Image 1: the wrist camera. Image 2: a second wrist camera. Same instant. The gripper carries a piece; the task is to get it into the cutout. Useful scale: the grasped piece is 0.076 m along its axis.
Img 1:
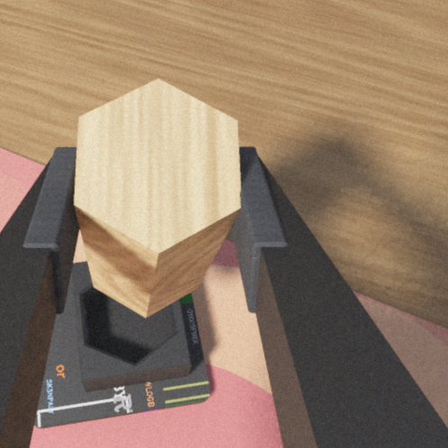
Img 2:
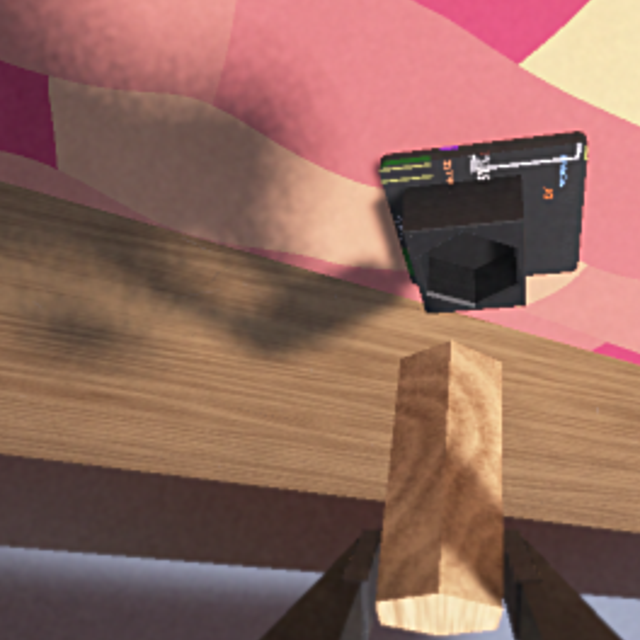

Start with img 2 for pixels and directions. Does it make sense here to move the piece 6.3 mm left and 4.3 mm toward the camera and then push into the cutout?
Not yet. That move goes the wrong way. Tilt the piece's rear end 8 deg away from the camera, pivoting on its tip. Roll it 9 deg counterclockwise, as seen from its rear end. Shift the piece 6.3 mm right and 4.3 mm toward the camera. Then slide it straight in.
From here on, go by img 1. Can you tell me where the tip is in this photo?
(146, 257)
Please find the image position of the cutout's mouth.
(128, 311)
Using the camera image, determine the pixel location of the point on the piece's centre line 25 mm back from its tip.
(149, 235)
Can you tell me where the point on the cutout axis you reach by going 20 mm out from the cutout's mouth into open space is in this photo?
(127, 292)
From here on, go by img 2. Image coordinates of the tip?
(450, 378)
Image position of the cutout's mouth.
(469, 272)
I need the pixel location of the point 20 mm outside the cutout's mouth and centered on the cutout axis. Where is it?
(470, 323)
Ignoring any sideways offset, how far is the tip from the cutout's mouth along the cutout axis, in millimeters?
38.0 mm
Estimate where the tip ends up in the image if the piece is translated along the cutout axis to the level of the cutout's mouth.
(450, 281)
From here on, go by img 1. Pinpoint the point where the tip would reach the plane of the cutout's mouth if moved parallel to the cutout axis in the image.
(146, 299)
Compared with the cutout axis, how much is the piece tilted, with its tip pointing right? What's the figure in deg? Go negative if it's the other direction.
-1
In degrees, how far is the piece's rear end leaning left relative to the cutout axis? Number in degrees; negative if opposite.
-1
